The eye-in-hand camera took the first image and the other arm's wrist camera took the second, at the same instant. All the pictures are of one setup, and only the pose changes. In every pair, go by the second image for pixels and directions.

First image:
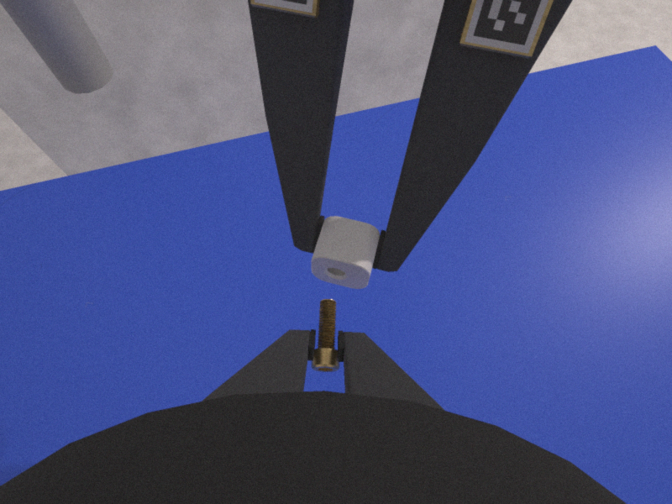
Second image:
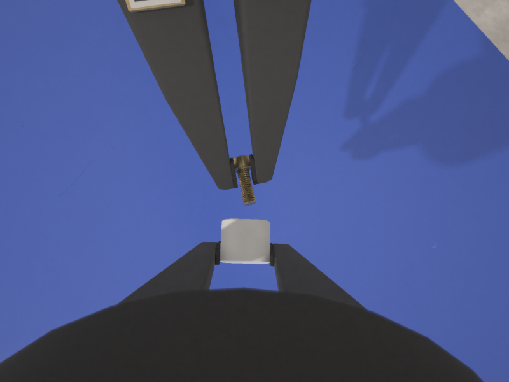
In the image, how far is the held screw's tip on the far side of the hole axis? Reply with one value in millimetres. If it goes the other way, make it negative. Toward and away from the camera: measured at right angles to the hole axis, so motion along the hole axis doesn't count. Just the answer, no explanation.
3.0

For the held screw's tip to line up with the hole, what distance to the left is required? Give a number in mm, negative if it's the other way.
0.0
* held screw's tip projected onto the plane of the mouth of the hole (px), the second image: x=249, y=224
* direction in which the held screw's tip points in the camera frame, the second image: [0.20, 0.94, -0.27]

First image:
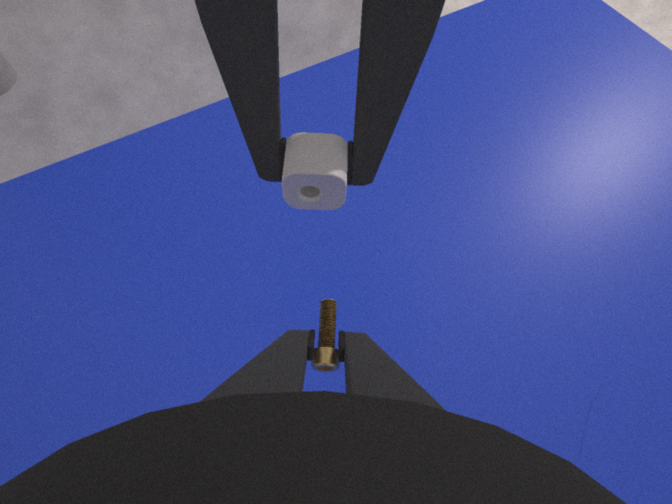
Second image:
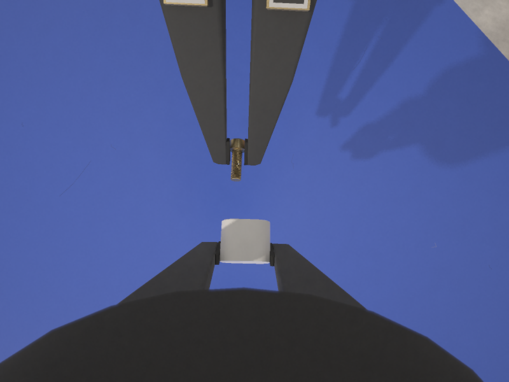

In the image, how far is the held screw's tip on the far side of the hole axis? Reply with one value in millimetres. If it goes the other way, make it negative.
24.3

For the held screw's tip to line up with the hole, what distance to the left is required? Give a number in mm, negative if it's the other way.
-7.4
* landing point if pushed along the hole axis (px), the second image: x=233, y=231
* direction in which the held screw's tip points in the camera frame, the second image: [-0.03, 0.97, -0.25]

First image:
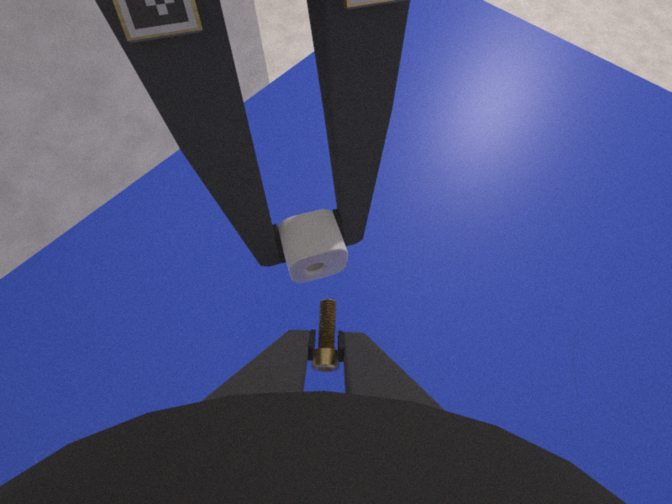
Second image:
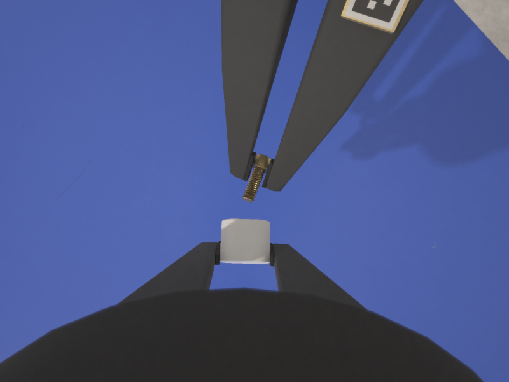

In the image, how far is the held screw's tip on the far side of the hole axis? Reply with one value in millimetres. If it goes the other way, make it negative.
4.0

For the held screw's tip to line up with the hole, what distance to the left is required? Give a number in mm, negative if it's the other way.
-1.2
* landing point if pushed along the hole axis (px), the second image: x=246, y=224
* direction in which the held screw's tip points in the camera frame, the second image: [-0.35, 0.89, -0.28]

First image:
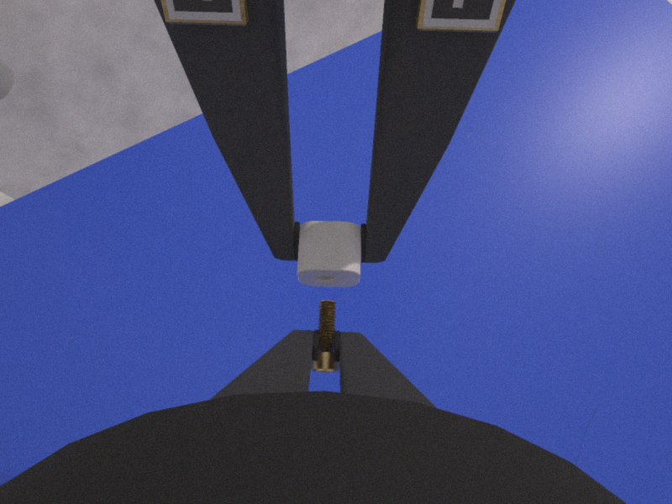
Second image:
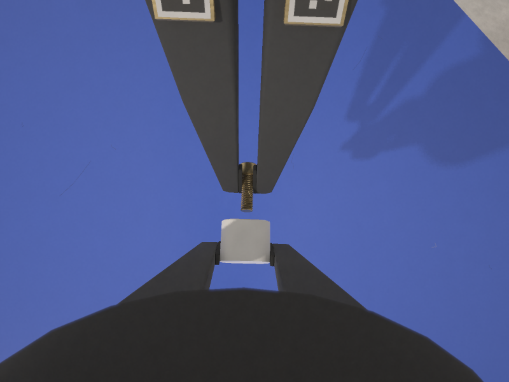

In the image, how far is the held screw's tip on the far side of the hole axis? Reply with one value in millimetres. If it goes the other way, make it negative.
4.5

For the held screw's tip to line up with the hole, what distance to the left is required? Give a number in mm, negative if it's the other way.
-1.3
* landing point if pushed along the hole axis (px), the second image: x=246, y=225
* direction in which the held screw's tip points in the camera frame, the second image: [-0.03, 0.96, -0.28]
